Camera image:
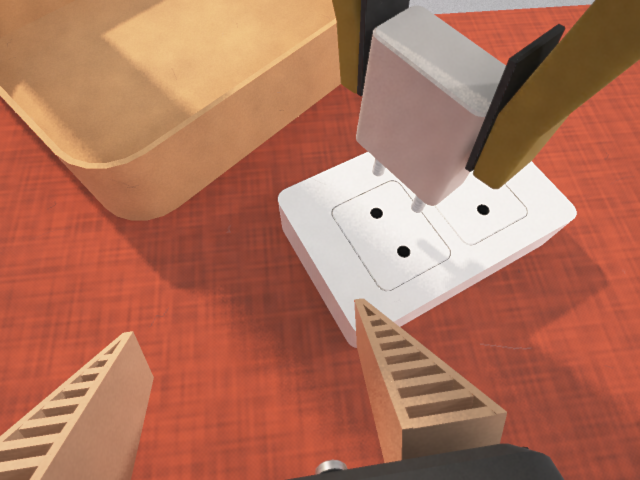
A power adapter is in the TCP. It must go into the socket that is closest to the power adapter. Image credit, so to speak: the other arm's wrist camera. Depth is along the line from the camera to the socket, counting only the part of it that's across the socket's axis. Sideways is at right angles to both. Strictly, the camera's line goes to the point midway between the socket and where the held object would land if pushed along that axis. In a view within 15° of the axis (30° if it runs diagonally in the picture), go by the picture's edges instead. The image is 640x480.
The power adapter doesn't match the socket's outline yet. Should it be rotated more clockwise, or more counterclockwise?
It should be rotated more clockwise.
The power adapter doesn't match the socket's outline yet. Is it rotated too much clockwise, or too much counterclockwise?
It's rotated too much counterclockwise.
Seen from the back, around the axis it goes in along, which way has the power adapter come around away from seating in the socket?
Counterclockwise
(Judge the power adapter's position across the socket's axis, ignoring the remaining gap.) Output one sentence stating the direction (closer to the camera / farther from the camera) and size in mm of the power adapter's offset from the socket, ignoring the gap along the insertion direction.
The power adapter is 5 mm farther from the camera.
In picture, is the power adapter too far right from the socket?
No
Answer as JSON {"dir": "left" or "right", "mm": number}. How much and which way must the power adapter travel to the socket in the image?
{"dir": "right", "mm": 3}
